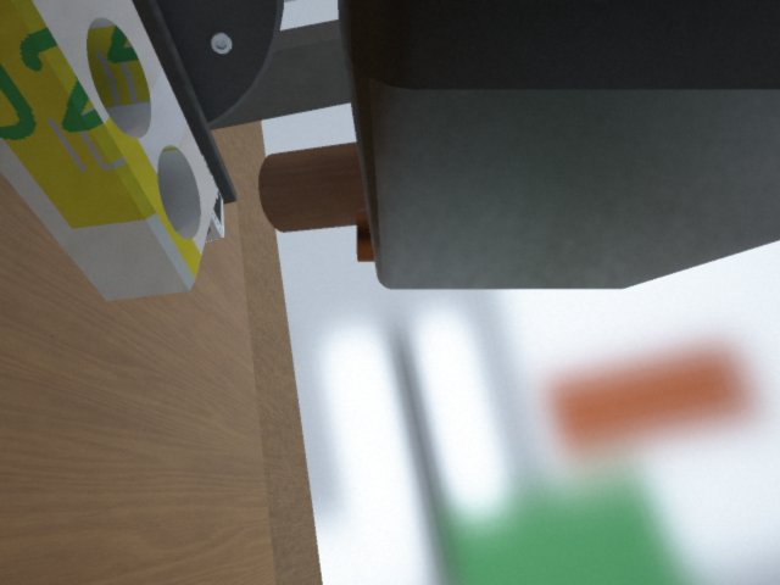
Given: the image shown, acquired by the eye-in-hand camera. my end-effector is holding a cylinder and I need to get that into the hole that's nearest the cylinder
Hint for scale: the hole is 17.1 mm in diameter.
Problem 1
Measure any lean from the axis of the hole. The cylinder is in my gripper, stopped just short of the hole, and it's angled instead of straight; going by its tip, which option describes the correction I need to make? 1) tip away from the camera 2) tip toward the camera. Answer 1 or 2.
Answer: 2

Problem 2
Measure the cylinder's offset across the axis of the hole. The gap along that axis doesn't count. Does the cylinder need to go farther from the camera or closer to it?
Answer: Closer to the camera, by 6.7 mm.

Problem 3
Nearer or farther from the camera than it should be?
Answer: farther

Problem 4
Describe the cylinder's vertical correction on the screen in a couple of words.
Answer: Move it up
